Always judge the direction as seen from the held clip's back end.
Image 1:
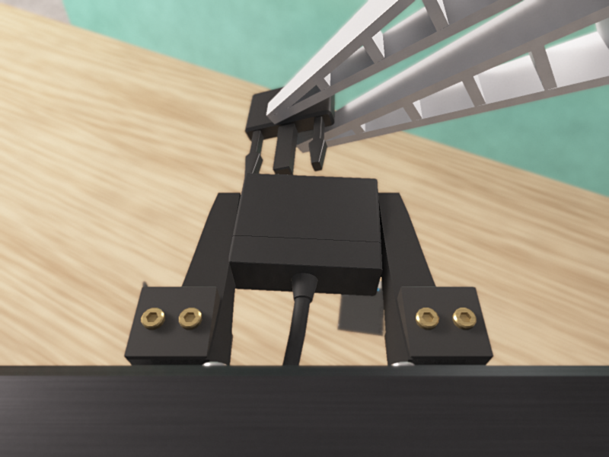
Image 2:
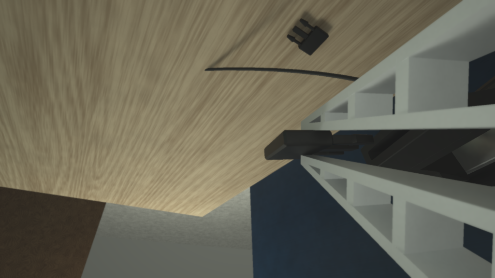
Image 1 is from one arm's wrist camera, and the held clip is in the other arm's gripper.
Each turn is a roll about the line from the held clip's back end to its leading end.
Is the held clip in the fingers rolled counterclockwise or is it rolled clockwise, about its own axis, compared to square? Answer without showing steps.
Counterclockwise
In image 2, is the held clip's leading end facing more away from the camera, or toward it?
Away
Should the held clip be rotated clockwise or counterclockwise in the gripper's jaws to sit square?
Clockwise
